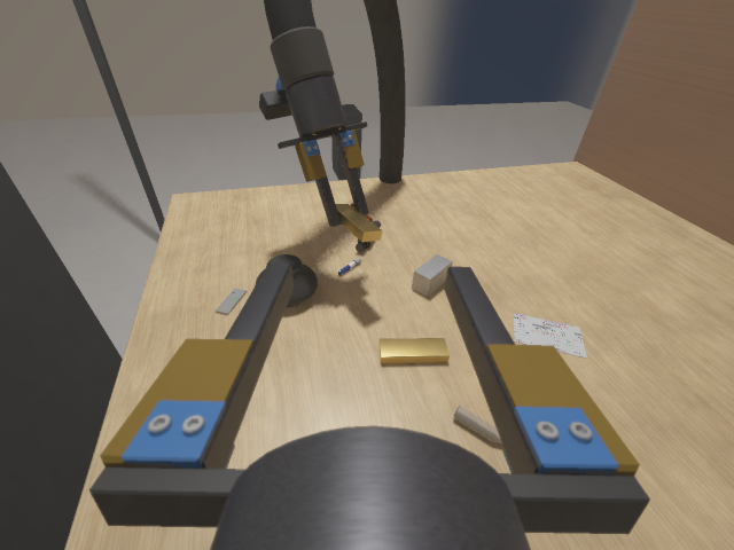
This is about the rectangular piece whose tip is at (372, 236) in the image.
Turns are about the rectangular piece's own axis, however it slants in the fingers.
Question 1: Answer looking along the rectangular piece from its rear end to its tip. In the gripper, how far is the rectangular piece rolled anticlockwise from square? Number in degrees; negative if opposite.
17

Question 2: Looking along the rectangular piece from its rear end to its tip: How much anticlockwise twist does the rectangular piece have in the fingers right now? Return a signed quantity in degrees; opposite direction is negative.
17
